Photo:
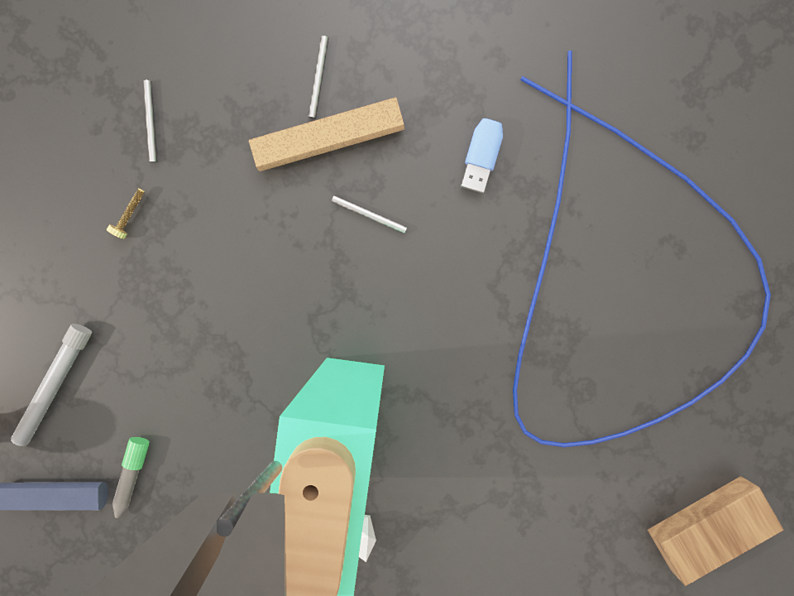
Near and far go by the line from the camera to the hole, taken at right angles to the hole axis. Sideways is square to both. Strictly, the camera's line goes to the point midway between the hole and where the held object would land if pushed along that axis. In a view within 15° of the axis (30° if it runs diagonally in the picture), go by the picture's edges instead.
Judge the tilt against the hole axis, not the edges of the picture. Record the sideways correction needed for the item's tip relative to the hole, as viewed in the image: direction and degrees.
Left, 4°
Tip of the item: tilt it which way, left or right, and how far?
4° to the left
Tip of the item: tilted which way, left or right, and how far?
4° to the right
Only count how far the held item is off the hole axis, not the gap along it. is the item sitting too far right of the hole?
no
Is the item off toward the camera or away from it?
toward
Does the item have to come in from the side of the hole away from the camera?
No
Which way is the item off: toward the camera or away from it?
Toward the camera, 3.8 mm.
